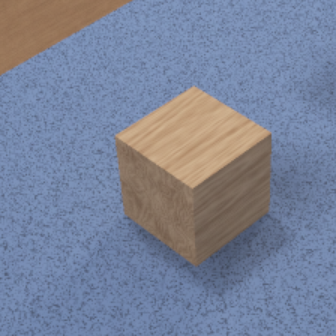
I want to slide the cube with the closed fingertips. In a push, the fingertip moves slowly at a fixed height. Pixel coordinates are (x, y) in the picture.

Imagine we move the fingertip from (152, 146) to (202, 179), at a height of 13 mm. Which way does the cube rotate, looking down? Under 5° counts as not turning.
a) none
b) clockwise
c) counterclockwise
b
